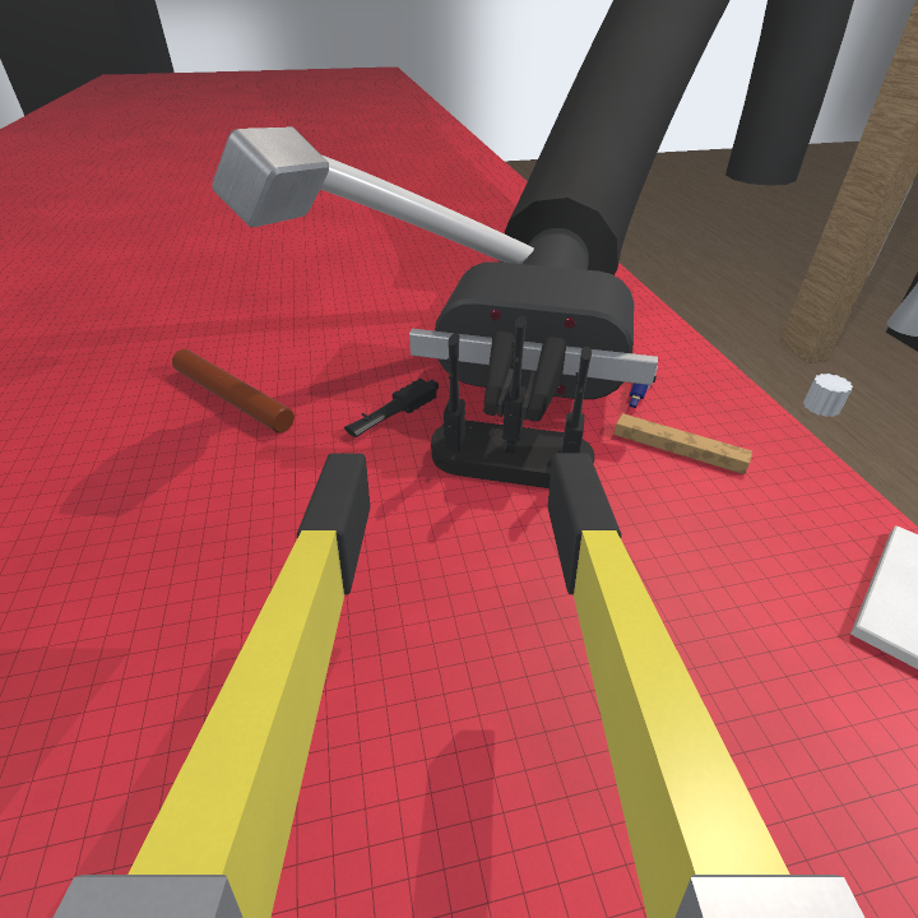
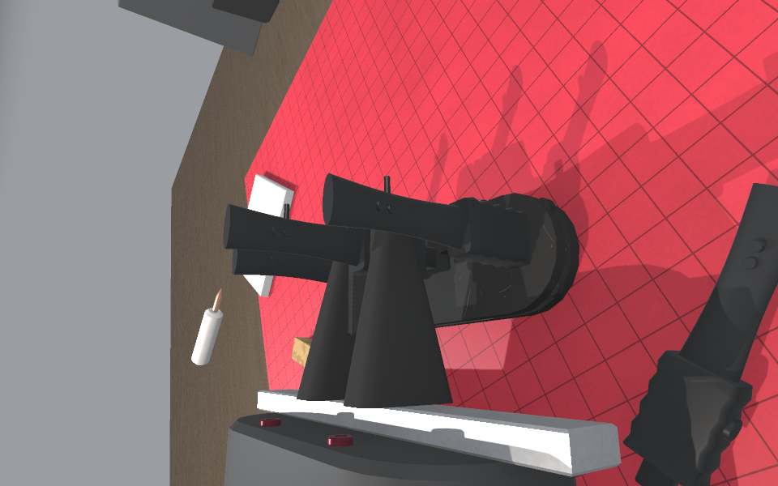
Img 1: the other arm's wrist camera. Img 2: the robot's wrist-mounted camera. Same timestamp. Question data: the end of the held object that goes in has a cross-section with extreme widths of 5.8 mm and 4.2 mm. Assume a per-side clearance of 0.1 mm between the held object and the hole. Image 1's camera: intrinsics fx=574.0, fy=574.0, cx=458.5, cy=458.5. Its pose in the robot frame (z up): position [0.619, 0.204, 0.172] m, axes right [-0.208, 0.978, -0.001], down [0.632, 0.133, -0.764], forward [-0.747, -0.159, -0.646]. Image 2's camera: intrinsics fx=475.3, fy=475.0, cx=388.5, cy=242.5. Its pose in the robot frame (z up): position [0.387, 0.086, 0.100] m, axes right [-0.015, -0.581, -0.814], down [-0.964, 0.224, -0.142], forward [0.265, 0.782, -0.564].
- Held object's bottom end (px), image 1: (511, 440)
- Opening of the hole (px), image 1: (511, 449)
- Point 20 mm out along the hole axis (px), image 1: (513, 413)
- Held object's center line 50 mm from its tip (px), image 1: (519, 339)
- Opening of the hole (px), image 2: (444, 260)
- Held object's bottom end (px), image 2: (432, 258)
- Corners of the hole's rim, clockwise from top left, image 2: (439, 252), (449, 249), (450, 269), (440, 272)
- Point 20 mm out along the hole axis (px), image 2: (388, 251)
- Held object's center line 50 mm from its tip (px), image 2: (261, 231)
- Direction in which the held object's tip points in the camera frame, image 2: [0.81, 0.14, 0.56]
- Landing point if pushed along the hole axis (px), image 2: (444, 261)
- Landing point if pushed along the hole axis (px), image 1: (511, 449)
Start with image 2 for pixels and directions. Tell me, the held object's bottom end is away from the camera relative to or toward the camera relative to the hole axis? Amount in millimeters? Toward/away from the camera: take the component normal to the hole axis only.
0.0 mm
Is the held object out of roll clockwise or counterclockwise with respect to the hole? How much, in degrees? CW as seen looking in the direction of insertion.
0°
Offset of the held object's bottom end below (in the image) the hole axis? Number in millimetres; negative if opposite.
0.1
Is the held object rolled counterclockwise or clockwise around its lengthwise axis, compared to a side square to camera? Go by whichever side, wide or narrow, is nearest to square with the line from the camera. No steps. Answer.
Counterclockwise
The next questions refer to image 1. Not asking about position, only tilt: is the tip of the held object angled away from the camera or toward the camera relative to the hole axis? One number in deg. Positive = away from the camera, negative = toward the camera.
0
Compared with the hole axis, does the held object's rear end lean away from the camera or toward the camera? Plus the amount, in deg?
0°
